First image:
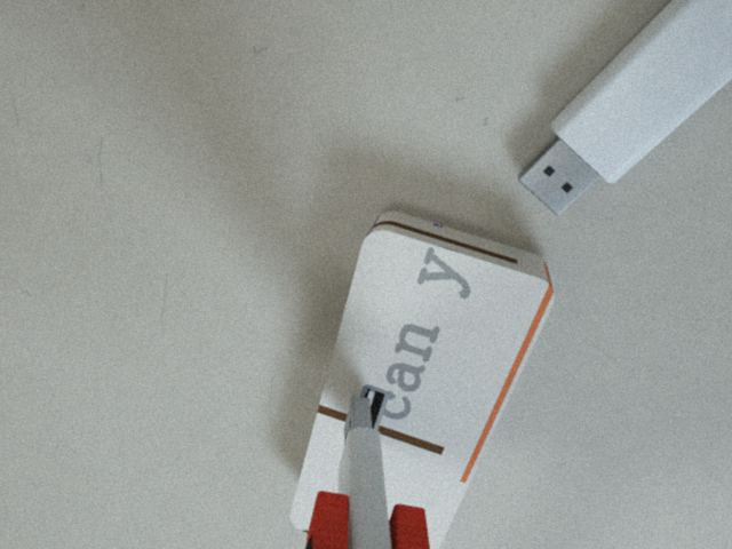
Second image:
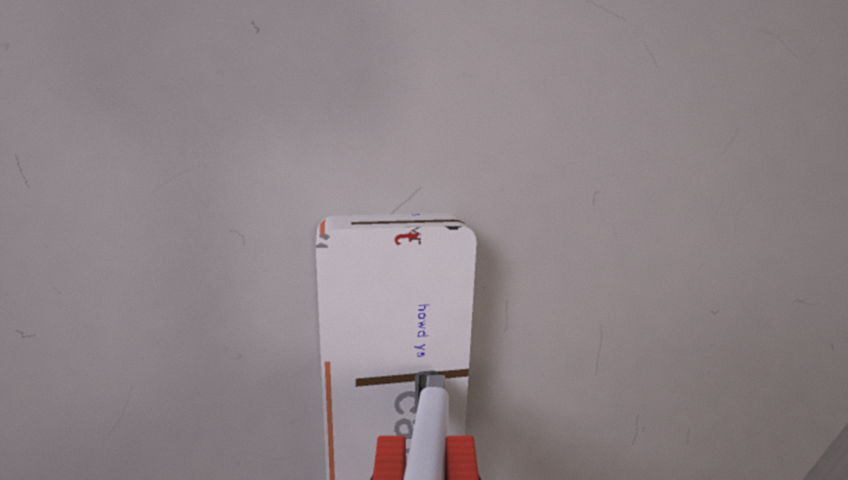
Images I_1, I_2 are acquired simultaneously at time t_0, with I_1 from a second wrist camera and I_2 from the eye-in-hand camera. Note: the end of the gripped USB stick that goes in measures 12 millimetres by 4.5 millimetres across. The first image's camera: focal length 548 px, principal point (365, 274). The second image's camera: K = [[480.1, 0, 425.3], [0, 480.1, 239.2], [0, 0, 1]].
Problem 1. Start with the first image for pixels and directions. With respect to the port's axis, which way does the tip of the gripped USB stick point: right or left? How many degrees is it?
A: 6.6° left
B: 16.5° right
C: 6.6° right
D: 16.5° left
D

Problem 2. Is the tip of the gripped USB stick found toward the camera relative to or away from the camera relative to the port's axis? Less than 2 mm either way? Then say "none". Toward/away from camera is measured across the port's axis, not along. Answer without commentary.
none

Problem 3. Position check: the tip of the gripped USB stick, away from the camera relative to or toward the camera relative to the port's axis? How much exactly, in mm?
away, 0.9 mm

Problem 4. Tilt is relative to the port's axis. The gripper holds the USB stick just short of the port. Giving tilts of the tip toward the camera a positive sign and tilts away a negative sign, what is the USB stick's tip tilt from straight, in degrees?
+5.2°

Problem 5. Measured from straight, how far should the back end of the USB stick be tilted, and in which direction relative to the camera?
5.2°, toward the camera

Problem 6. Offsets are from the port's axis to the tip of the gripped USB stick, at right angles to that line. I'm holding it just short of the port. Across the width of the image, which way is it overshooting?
To the left.

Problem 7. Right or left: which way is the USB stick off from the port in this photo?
It's off to the left.

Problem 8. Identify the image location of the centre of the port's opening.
(370, 409)

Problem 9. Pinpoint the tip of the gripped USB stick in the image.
(356, 413)

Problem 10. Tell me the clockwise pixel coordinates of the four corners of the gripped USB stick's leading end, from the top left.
(352, 395), (369, 397), (360, 430), (343, 428)

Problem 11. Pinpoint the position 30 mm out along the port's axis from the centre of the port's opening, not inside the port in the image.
(342, 498)

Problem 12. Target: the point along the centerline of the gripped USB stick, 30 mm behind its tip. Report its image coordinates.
(362, 522)

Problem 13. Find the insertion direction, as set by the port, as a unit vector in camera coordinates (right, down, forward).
[0.20, -0.40, 0.89]

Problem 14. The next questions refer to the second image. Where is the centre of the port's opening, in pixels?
(426, 391)

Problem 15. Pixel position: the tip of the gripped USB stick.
(437, 392)

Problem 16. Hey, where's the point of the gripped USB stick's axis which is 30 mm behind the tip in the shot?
(429, 458)

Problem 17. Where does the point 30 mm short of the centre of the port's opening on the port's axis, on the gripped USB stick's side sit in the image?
(449, 464)

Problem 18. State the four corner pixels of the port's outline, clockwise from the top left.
(418, 374), (434, 373), (433, 408), (418, 409)

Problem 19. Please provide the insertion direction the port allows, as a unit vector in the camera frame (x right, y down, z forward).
[-0.19, -0.30, 0.93]

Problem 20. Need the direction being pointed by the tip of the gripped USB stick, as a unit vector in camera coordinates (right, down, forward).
[0.09, -0.21, 0.97]

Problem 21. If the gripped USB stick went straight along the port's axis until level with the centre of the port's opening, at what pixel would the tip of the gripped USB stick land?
(436, 388)

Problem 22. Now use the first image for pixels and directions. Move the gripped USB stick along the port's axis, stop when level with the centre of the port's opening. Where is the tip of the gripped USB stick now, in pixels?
(358, 407)

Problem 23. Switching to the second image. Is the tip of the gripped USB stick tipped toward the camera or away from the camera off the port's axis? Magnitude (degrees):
away, 10.1°

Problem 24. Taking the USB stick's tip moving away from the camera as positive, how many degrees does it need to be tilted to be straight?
-10.1°

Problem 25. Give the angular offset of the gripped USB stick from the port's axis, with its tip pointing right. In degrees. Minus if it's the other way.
14.0
